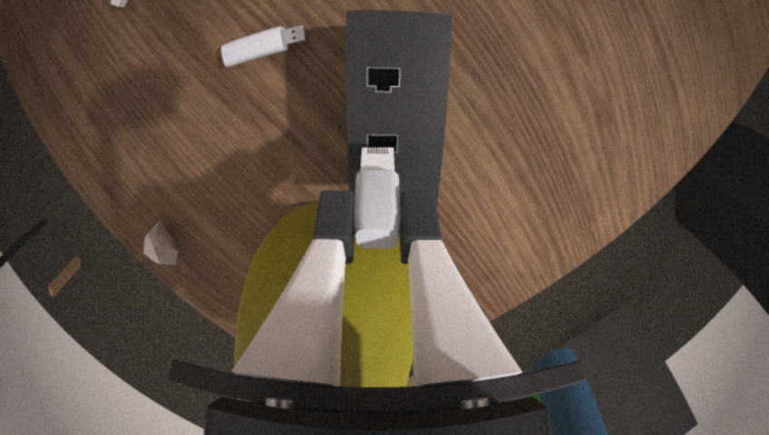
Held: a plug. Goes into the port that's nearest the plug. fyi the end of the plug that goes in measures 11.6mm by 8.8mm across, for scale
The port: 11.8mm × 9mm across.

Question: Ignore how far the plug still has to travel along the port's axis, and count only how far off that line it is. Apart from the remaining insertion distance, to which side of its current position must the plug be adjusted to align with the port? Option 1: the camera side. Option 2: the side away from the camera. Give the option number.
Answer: 1

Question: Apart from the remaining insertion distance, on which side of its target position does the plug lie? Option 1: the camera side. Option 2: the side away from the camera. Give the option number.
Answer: 2

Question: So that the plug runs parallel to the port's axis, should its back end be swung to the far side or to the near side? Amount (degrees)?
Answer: 21° to the near side

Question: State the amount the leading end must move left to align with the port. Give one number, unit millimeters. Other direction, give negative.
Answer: -1.7

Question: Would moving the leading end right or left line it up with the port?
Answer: Right
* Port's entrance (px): (382, 143)
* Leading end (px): (377, 154)
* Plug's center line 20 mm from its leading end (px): (377, 191)
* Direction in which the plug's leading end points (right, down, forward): [-0.01, -0.79, 0.62]
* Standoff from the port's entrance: 7.4 mm
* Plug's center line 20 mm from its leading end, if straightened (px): (377, 173)
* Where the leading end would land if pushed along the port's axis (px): (377, 148)
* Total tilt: 21°
